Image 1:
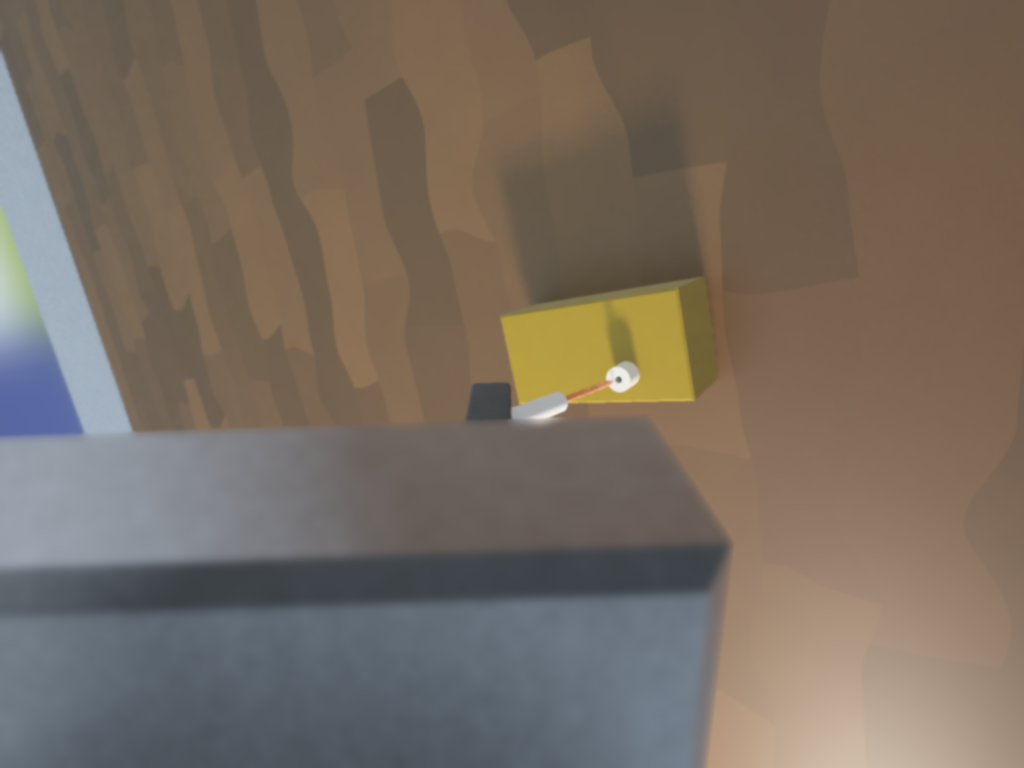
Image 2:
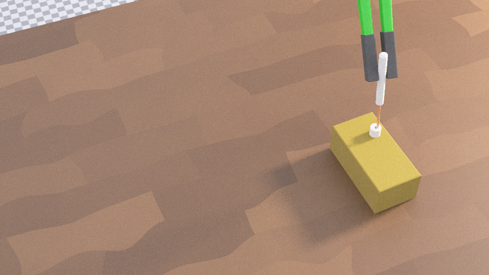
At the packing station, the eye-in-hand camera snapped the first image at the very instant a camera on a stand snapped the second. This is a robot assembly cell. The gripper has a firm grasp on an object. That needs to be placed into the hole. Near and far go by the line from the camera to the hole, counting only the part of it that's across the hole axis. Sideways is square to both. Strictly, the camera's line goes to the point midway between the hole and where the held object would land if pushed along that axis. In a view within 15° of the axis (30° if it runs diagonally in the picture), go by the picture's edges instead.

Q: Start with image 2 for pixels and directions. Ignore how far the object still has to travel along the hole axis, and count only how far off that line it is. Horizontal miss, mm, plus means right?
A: 1 mm

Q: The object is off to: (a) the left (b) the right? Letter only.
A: b

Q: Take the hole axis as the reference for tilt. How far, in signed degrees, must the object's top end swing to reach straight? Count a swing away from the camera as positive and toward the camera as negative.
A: +5°

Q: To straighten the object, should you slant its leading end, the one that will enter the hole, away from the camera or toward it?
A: toward

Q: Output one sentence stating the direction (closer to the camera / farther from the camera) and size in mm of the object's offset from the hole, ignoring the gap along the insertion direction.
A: The object is 1 mm closer to the camera.

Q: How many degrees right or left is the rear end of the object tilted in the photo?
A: 3° left.
